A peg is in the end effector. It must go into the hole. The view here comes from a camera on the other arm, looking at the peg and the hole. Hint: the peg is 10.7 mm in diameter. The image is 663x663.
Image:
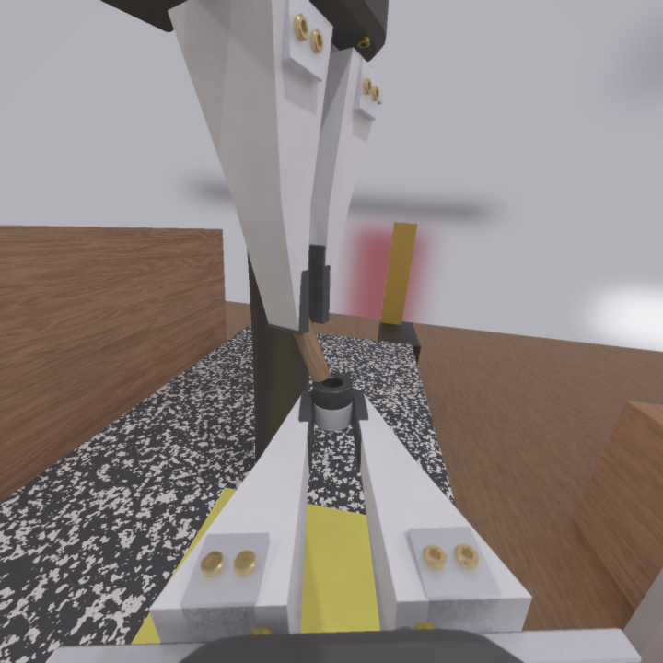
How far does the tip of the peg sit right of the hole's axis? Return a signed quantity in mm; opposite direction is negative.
-6
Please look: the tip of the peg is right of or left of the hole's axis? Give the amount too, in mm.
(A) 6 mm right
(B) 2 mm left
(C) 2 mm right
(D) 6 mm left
D
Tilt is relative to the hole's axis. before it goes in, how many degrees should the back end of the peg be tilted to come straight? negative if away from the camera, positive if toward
-5°
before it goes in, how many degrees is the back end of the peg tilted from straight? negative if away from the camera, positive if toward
+5°
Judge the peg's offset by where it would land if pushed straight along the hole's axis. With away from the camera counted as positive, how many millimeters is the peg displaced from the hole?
4 mm
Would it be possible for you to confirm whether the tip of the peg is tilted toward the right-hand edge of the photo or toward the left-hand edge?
It is tilted toward the right-hand edge.
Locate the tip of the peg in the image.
(320, 376)
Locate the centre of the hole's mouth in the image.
(332, 381)
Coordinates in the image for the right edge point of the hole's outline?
(342, 381)
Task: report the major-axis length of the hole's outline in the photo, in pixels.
20 px
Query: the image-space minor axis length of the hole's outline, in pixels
10 px
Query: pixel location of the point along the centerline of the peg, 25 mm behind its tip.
(305, 336)
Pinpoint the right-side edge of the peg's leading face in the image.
(330, 373)
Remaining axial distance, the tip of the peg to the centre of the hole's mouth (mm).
2 mm
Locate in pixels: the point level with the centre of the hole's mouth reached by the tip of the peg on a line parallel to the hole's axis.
(321, 378)
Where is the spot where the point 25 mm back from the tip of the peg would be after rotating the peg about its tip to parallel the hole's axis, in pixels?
(319, 332)
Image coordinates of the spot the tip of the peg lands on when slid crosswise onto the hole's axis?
(332, 378)
